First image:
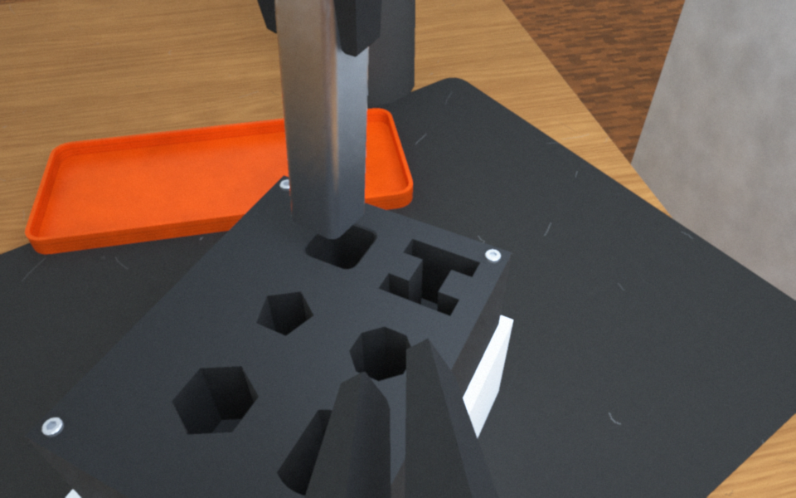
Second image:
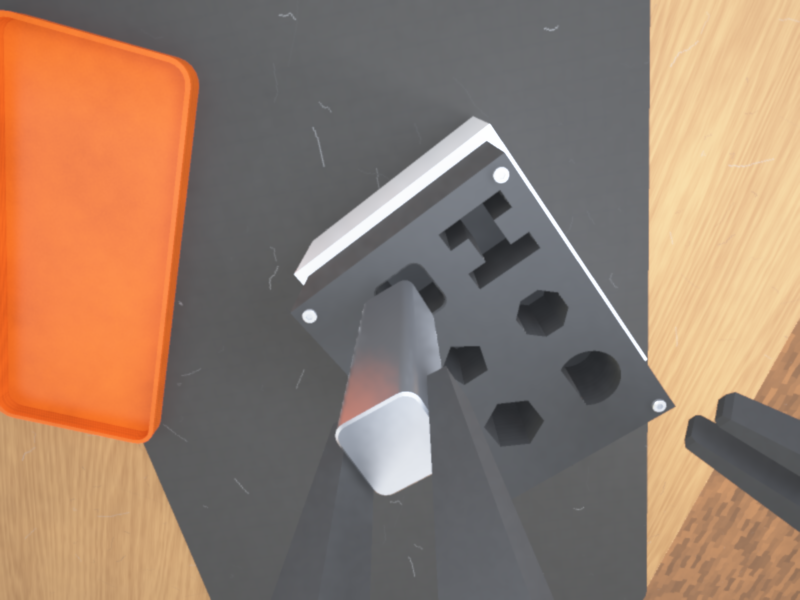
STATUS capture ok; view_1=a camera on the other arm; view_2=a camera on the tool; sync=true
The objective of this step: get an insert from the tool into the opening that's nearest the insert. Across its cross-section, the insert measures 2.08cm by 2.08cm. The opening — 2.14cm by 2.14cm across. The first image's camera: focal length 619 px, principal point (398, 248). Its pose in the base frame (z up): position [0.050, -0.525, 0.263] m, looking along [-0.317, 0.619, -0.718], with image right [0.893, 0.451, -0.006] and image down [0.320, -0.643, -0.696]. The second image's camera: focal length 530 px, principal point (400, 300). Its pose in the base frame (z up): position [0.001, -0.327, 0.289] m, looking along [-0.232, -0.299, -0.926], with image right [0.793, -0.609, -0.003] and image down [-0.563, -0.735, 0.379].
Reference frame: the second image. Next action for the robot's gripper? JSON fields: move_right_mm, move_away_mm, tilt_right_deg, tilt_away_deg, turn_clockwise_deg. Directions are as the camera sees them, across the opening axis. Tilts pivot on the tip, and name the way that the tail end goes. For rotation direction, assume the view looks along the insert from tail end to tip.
{"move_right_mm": 4.5, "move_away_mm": -2.0, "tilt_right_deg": 0, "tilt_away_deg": 4, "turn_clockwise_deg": -6}
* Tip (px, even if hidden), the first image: (328, 215)
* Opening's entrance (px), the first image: (340, 242)
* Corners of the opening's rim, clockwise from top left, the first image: (330, 216), (379, 233), (351, 270), (300, 251)
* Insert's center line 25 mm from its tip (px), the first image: (326, 159)
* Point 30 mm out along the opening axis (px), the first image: (334, 179)
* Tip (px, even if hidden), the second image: (398, 313)
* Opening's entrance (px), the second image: (410, 297)
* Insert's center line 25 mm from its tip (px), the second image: (398, 339)
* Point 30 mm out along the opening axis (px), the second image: (411, 331)
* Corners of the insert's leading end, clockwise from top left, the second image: (362, 305), (407, 278), (435, 321), (390, 347)
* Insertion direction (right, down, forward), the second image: [0.00, -0.38, 0.93]
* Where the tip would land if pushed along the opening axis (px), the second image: (398, 302)
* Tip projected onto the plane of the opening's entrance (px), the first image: (330, 236)
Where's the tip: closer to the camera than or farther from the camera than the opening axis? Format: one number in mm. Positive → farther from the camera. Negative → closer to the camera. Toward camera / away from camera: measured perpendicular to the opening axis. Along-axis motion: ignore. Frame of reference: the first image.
+4
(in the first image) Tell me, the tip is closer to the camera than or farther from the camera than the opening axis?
Farther
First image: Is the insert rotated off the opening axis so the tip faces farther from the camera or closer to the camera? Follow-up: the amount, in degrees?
1° closer
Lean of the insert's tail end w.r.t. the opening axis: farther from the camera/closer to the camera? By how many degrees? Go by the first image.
1° farther
